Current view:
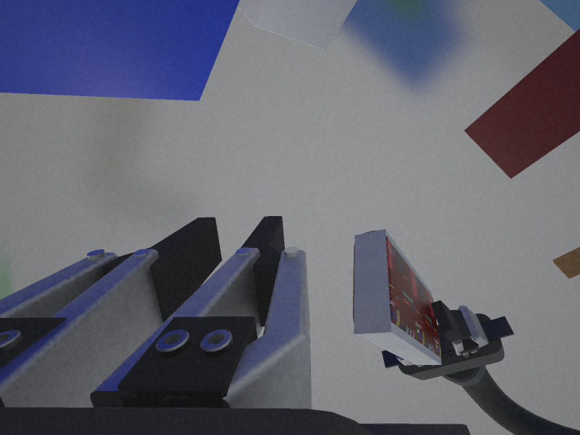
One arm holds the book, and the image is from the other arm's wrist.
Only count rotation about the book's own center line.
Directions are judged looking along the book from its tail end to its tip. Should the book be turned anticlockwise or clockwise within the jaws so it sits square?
clockwise
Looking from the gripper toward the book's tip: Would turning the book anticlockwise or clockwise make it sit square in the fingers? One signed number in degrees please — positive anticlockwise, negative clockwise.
-13
